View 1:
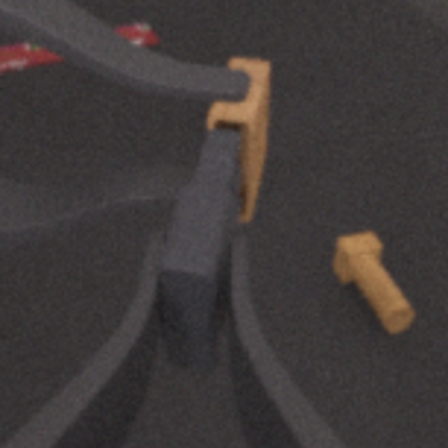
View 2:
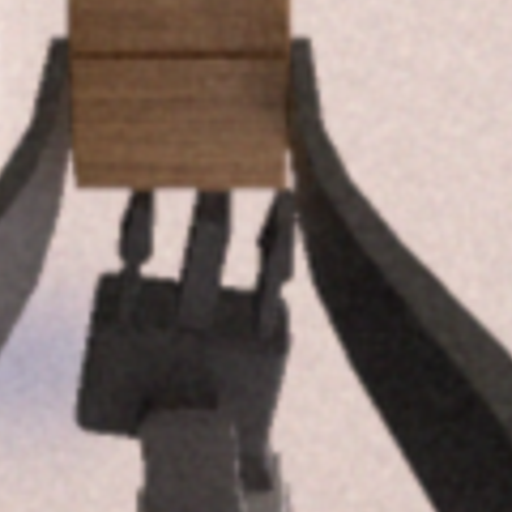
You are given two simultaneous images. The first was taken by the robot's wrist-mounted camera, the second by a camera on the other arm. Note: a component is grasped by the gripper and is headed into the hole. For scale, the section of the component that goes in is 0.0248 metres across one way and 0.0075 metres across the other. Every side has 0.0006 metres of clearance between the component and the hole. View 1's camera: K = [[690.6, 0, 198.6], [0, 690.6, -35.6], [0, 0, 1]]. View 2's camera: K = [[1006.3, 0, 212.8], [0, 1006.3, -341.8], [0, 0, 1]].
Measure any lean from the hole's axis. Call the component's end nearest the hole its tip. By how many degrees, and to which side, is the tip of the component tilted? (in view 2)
9.6° to the right
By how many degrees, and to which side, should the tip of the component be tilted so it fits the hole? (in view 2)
9.6° to the left
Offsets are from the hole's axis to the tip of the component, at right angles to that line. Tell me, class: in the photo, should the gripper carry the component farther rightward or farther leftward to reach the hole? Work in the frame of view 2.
It should carry it farther leftward.
